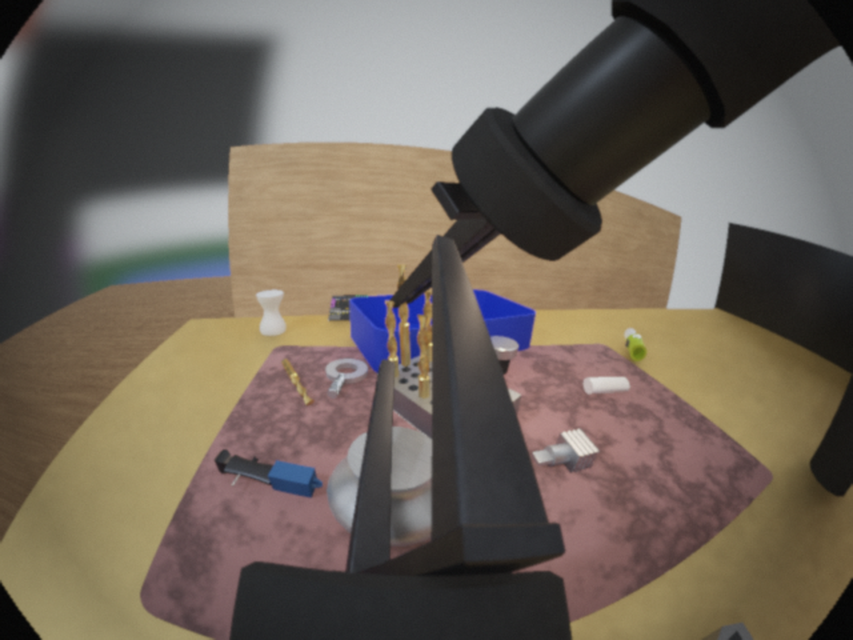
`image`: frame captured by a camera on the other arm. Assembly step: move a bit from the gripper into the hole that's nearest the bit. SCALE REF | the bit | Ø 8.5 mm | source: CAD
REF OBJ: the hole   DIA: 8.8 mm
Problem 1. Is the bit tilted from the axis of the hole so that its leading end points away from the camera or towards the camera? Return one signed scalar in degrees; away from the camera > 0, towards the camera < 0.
0.0
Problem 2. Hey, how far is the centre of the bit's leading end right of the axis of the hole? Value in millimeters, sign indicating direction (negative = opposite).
0.0
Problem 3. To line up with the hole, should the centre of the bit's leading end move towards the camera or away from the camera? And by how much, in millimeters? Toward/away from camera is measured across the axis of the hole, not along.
Unclear from this view: somewhere between 4.0 mm towards and 6.0 mm away. I'd look again from closer, or from another side.
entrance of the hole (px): [406, 369]
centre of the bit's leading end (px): [405, 364]
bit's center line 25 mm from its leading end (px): [404, 338]
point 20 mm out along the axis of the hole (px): [405, 349]
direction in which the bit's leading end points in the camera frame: [0.01, 0.92, 0.38]
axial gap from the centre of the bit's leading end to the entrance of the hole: 4.9 mm
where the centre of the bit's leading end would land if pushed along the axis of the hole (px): [406, 369]
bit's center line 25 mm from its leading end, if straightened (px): [404, 338]
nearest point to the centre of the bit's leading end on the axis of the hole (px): [405, 364]
